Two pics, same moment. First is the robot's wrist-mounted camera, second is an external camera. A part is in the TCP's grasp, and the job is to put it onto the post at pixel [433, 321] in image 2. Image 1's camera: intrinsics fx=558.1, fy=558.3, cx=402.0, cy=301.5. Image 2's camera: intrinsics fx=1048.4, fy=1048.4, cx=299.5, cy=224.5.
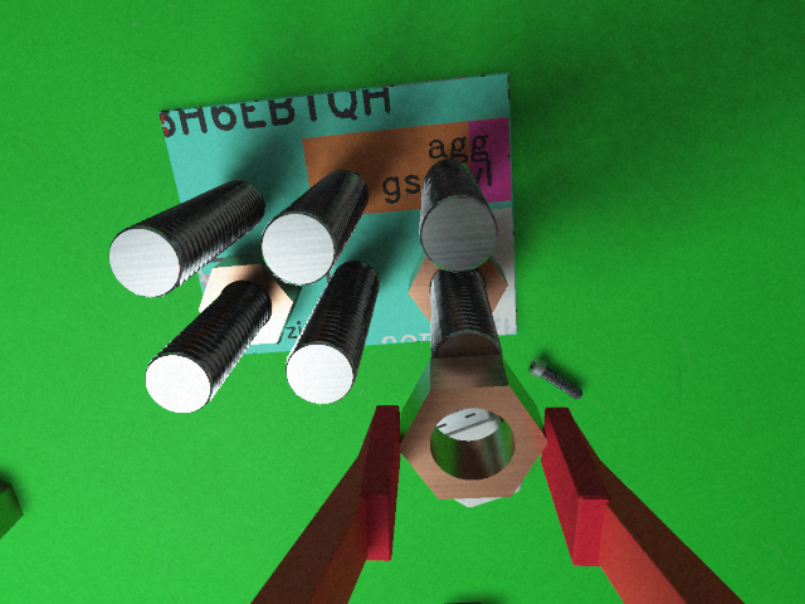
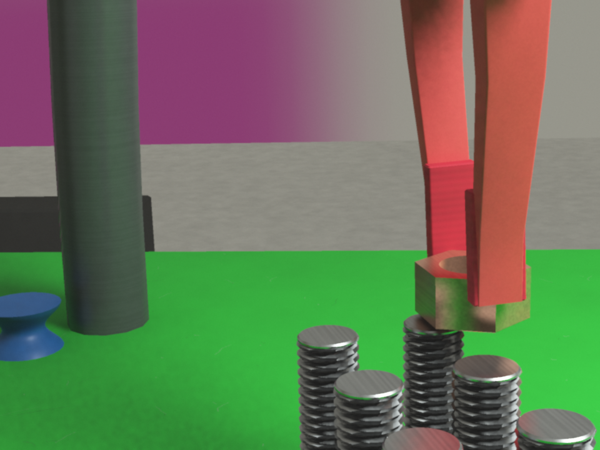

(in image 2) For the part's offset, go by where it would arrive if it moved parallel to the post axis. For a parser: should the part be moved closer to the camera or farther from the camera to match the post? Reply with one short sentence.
It should be moved closer to the camera.
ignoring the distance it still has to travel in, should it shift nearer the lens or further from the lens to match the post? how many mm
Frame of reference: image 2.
nearer the lens, 4.3 mm
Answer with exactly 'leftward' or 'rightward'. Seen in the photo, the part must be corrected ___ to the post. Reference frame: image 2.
leftward
